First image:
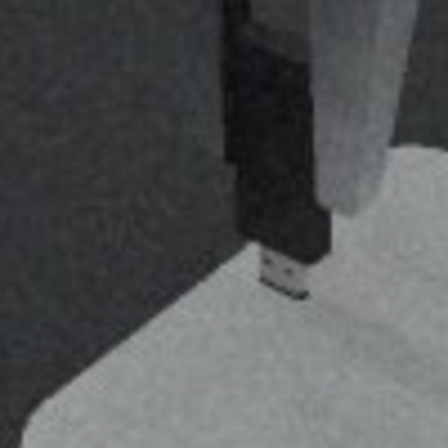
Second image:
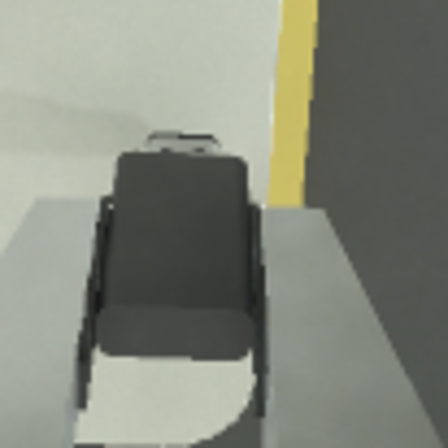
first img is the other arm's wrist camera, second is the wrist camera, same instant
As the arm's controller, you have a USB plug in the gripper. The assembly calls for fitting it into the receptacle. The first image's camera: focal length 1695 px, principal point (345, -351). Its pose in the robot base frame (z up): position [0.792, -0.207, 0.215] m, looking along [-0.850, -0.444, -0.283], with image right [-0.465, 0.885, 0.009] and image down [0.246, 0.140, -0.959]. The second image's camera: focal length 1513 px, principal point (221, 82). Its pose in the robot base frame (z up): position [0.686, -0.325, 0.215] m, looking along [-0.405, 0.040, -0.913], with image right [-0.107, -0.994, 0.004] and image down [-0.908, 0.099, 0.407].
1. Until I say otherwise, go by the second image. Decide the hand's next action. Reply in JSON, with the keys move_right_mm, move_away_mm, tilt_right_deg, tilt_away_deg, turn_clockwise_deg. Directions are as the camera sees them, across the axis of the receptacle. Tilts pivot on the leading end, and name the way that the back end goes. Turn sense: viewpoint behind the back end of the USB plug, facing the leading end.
{"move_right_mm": 0.0, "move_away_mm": 0.0, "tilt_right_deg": 0, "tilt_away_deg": 0, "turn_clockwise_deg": 0}

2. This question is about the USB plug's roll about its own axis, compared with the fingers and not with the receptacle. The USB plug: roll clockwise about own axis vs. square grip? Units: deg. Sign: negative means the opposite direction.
0

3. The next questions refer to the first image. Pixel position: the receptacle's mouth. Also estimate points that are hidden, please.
(283, 285)

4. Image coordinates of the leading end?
(283, 282)

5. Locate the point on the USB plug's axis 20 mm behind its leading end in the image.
(283, 163)

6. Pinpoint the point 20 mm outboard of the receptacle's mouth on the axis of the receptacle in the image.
(283, 167)

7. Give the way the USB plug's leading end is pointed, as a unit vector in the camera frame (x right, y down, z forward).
[-0.01, 0.96, 0.28]

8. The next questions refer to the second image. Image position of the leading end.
(182, 146)

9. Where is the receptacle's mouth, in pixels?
(183, 144)

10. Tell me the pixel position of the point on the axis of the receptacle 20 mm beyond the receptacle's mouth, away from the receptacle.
(179, 228)

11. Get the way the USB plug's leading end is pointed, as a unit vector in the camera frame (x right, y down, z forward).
[0.00, -0.41, 0.91]

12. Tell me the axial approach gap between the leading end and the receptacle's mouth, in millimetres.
1

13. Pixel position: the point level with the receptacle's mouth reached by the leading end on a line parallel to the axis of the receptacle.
(183, 144)

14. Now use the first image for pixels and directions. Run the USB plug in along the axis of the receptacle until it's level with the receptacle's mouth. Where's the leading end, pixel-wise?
(283, 285)

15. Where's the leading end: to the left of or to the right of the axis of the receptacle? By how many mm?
0 mm
